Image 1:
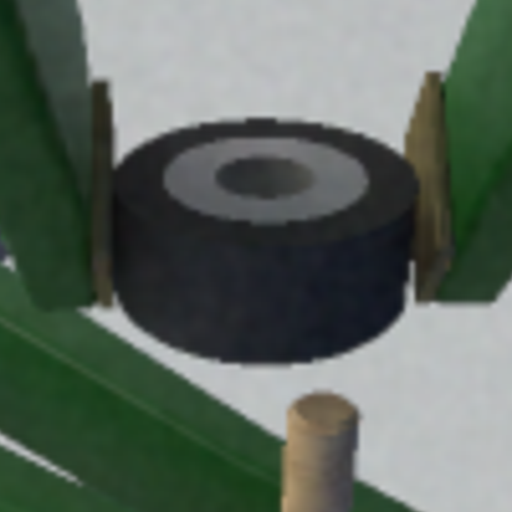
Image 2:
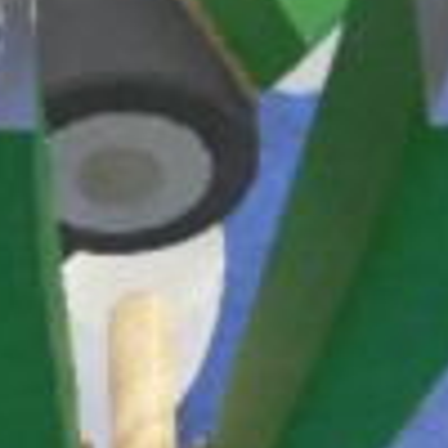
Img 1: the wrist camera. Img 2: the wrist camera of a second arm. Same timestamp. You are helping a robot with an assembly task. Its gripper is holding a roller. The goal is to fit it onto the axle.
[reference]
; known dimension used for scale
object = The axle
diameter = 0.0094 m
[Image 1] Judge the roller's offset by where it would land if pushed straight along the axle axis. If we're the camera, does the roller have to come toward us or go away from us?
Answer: toward us

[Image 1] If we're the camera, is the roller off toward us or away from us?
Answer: away from us

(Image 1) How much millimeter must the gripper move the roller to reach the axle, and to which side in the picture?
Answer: 9 mm to the right

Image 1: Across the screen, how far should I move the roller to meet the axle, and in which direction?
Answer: 9 mm to the right

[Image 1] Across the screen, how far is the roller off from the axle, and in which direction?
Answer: 9 mm to the left
